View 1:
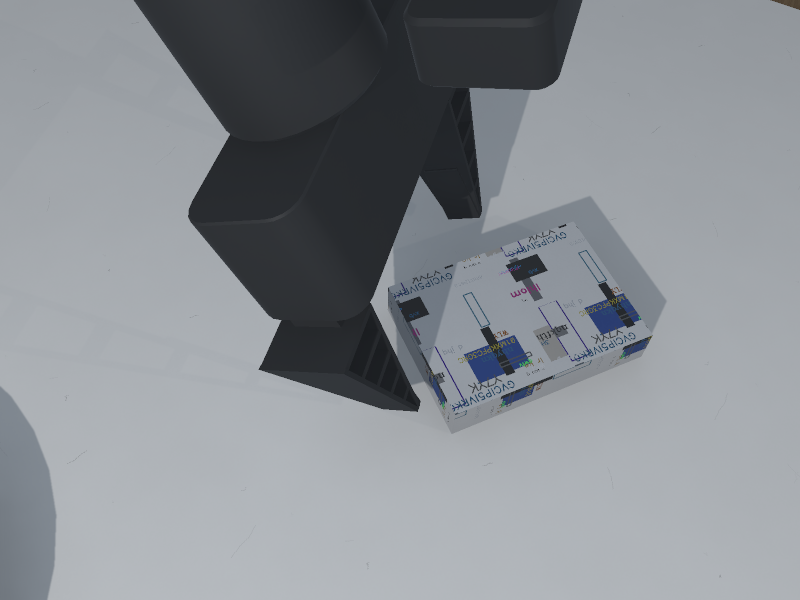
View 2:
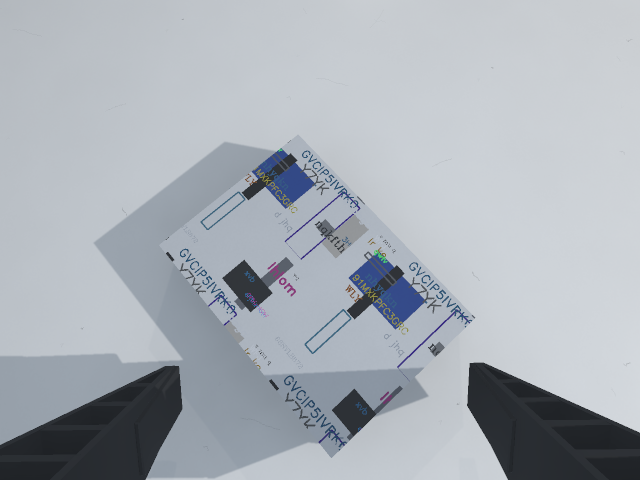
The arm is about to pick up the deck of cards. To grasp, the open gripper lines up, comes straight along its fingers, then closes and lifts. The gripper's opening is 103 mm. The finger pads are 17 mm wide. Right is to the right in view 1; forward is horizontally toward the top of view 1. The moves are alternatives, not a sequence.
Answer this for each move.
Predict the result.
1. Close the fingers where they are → It slips out as the fingers close.
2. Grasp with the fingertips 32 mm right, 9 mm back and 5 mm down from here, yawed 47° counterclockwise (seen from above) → It's held firmly, and lifts cleanly.
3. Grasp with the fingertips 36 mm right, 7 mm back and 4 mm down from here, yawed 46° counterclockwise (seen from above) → It's held firmly, and lifts cleanly.
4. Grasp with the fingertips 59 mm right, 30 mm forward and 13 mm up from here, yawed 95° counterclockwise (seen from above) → The fingers miss it, and close on air.
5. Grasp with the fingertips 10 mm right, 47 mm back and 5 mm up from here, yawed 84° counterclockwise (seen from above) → It slips out of the fingers as they lift.
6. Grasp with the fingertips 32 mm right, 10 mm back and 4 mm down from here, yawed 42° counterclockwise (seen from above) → It's held firmly, and lifts cleanly.
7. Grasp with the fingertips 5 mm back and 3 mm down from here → It slips out as the fingers close.
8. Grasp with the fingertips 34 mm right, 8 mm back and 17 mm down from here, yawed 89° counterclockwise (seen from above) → A finger hits the deck of cards on the way in.
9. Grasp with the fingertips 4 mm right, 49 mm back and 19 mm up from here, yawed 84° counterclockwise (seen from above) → The fingers miss it, and close on air.
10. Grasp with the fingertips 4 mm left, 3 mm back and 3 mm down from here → It slips out as the fingers close.
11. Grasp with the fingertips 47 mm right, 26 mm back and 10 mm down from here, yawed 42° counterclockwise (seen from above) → A finger hits the deck of cards on the way in.
